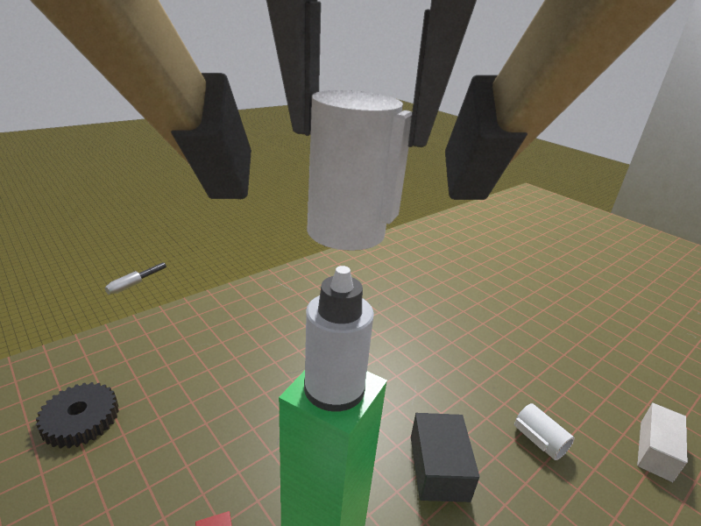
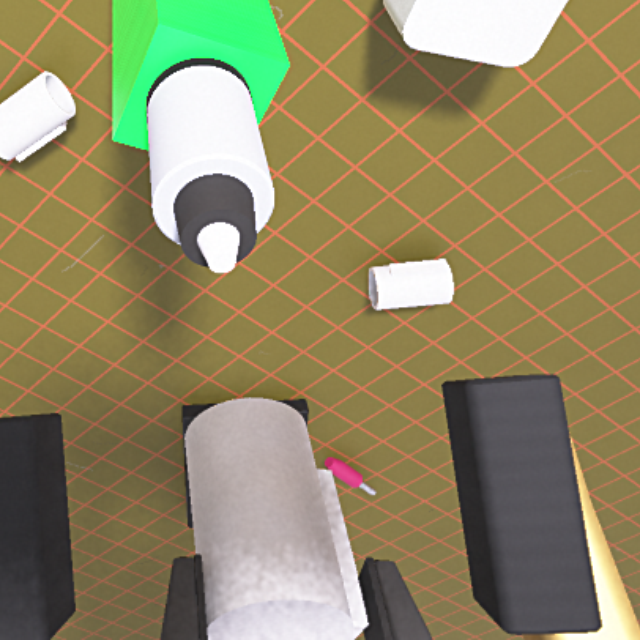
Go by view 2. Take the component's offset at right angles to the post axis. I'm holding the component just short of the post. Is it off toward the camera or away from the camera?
It's off away from the camera.

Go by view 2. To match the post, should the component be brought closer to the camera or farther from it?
Closer
